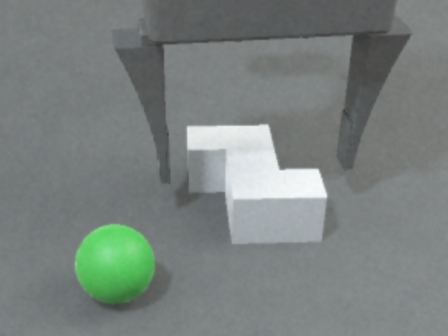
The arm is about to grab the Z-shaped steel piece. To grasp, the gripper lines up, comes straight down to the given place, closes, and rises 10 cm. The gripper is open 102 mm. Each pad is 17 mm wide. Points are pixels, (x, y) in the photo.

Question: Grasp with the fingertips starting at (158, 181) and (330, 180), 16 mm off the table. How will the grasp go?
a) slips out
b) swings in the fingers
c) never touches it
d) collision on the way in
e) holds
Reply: e
